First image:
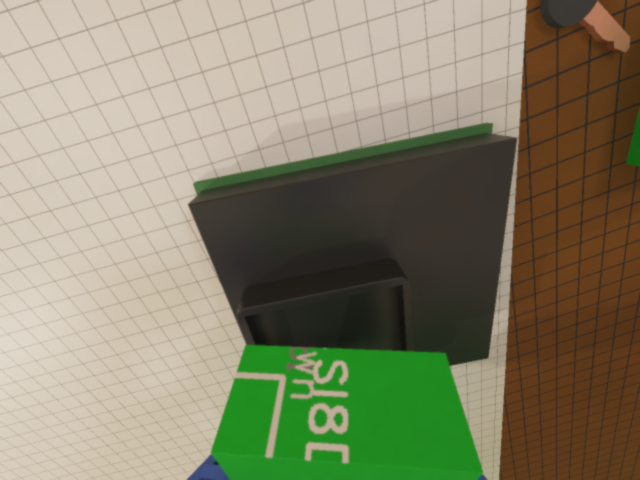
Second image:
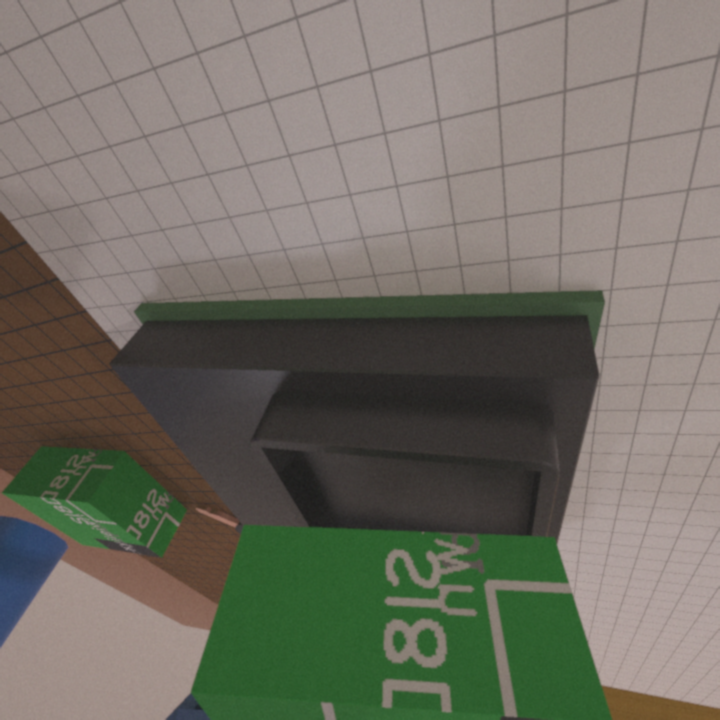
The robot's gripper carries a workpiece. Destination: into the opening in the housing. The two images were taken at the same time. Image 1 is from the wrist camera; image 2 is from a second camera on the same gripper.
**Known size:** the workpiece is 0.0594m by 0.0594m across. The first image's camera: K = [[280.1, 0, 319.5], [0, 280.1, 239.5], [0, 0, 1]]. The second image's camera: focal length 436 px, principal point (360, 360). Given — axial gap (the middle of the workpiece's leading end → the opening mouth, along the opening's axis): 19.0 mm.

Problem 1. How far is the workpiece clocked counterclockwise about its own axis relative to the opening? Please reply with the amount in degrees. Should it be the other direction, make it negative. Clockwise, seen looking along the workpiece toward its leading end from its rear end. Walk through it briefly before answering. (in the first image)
Across its leading end, its midline runs from (261, 392) to (426, 401)
Matched to the opening, that would run from (263, 397) to (428, 395)
So it's rolled about 8° clockwise
Final answer: -8
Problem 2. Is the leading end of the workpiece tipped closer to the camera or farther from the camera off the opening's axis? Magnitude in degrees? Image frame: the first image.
9° closer
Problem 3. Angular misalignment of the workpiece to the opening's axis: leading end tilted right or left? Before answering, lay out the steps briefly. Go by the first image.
Leading end at (342, 396)
20 mm back along its center line: (341, 465)
If it were straight, that would be at (352, 460)
The difference has a component of 11.8 px left
At about 3.34 px/mm, that's 11.8 / 3.34 = 3.5 mm
Its rear end leans asin(3.5 / 20) = 10° that way, so its leading end points right
Final answer: right
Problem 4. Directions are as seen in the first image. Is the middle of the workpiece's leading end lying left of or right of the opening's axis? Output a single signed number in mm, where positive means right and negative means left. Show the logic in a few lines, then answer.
Leading end at (342, 396), opening at (335, 356)
Gap along the axis ≈ 19.0 mm
Pushed straight in, it lands at (335, 354)
Its miss has a component of 0.4 px left
Scale that way ≈ 2.37 px/mm
Offset = 0.4 / 2.37 = 0.2 mm
Final answer: -0.2
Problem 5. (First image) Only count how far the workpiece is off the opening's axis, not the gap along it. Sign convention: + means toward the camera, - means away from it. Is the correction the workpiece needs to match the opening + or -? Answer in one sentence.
The correction is -.
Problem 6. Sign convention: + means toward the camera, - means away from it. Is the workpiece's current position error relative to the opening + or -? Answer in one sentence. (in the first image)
The error is +.
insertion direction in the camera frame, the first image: [-0.08, -0.44, 0.90]
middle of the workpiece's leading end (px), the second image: (394, 604)
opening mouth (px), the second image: (405, 523)
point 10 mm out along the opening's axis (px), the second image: (399, 563)
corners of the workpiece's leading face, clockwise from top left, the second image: (244, 524), (554, 536), (505, 664), (286, 650)
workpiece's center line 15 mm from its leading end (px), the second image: (393, 681)
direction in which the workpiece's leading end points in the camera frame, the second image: [0.07, -0.59, 0.81]
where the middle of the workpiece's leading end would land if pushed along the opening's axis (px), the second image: (406, 526)
